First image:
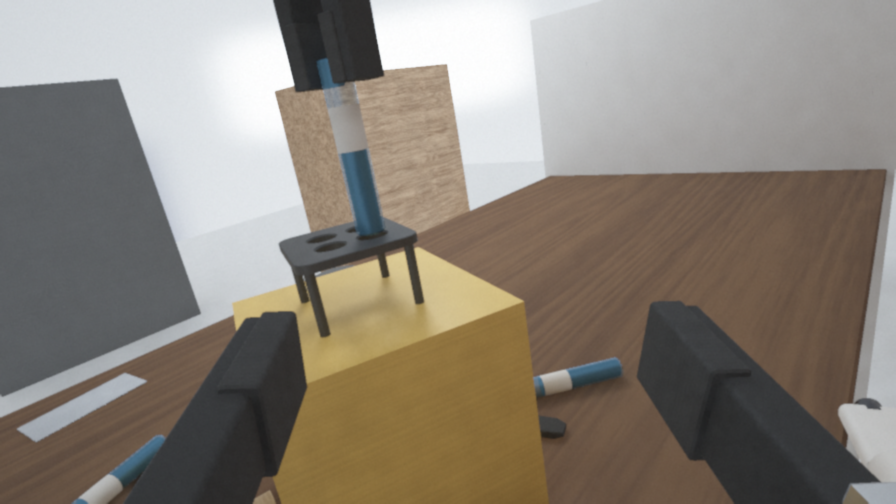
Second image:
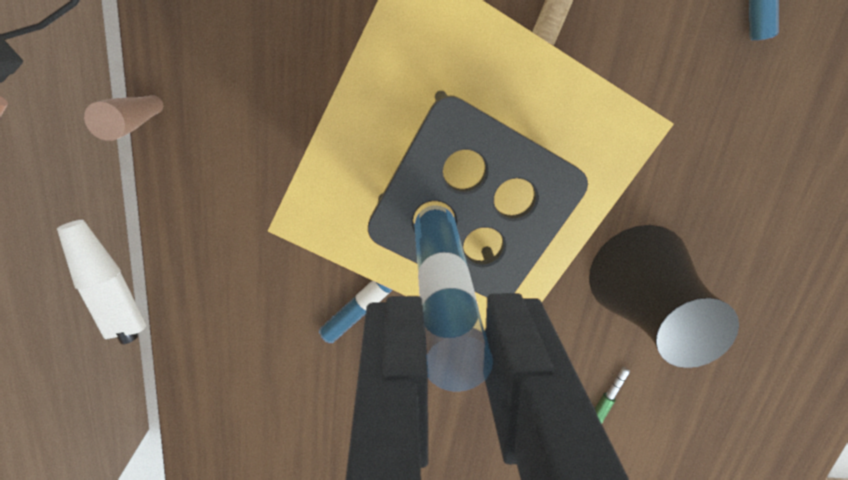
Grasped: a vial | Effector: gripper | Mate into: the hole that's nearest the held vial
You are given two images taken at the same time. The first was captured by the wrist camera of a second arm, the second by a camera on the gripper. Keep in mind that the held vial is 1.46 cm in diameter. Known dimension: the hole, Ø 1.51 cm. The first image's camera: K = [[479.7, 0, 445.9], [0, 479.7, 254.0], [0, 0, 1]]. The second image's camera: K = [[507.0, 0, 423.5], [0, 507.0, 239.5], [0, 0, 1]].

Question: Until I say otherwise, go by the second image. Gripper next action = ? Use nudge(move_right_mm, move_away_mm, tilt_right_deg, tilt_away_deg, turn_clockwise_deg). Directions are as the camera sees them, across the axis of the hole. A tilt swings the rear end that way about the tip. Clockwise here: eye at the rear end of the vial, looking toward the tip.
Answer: nudge(0.0, -0.1, 0, 0, 0)

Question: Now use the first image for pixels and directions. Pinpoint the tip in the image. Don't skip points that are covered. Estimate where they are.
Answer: (371, 231)

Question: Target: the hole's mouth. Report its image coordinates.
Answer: (372, 234)

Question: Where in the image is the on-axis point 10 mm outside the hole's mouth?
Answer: (367, 215)

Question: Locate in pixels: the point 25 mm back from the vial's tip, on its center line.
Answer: (360, 182)

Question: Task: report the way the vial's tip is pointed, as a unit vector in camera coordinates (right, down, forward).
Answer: [0.16, 0.94, 0.31]

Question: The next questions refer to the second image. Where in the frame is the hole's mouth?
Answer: (434, 221)

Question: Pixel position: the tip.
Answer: (434, 223)

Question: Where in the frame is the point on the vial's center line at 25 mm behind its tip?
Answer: (439, 252)

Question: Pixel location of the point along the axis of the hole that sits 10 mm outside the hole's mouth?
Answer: (436, 232)

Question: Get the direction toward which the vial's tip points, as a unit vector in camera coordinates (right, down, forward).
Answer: [-0.04, -0.40, 0.92]

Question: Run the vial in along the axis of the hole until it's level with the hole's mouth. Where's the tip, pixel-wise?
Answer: (434, 222)

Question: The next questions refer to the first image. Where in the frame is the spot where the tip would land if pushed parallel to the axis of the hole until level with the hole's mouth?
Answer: (372, 234)
